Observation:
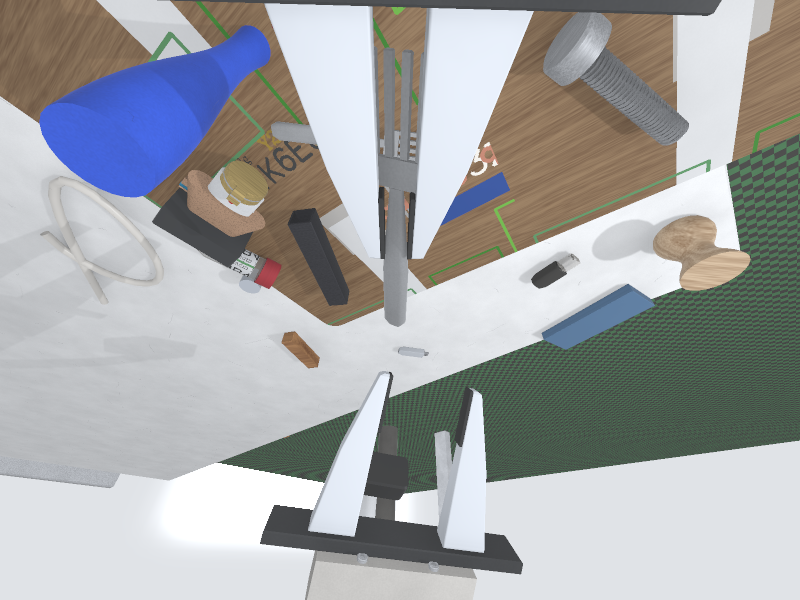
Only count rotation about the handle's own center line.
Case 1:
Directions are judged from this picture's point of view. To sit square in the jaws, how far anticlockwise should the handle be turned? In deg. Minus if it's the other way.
25
